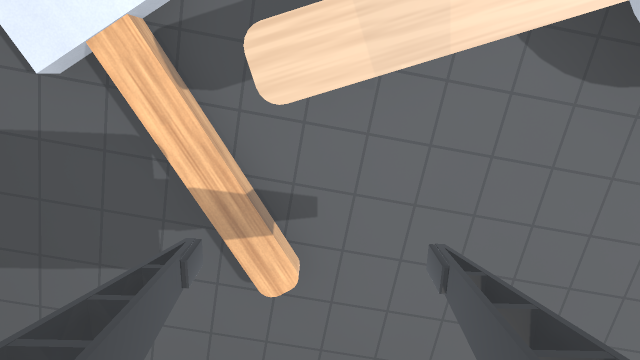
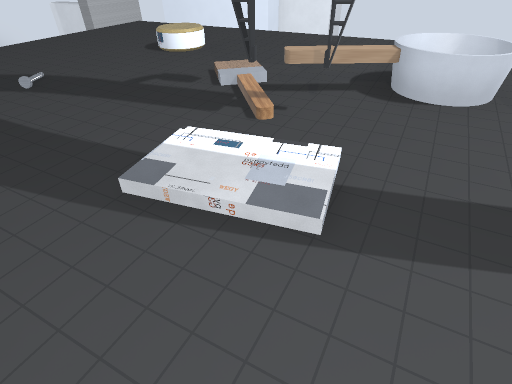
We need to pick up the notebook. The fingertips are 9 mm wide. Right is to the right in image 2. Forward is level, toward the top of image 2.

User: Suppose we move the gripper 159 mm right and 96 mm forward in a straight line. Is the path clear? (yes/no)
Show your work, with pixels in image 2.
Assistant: Path of the gripper's tip: [288, 64] to [412, 41]
Height above the table: 45 mm to 45 mm
After 55 mm, a finger hits the pan at [294, 50].
Answer: no
